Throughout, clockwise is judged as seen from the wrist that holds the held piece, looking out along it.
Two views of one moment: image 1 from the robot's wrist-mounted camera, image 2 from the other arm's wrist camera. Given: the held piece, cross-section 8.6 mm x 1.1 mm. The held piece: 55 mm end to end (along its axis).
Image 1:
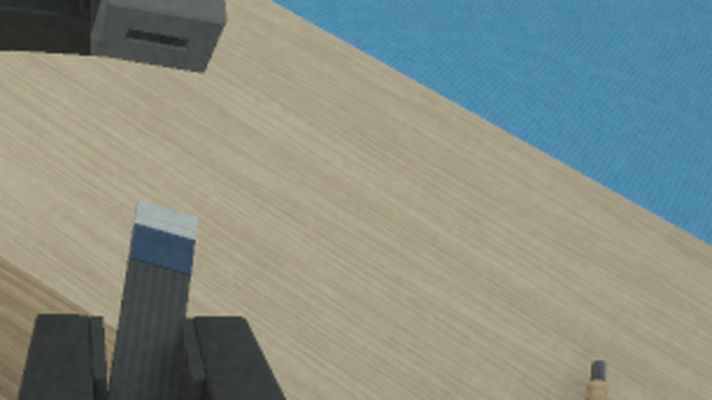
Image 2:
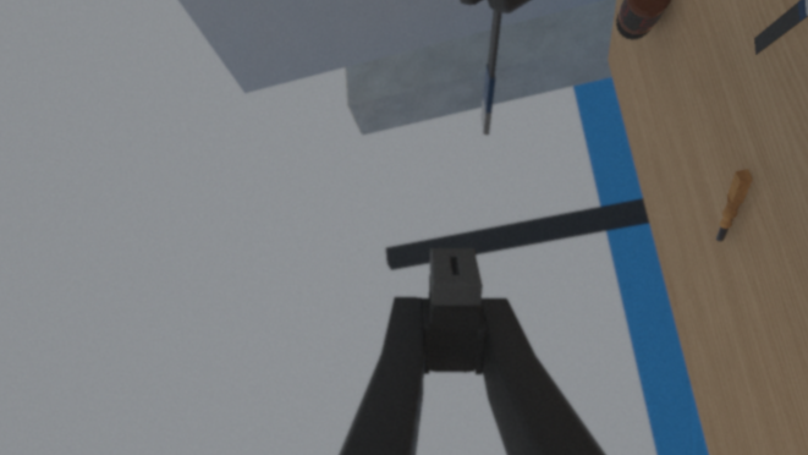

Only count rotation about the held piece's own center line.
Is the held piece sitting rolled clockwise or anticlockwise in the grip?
clockwise

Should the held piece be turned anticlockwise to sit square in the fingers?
yes
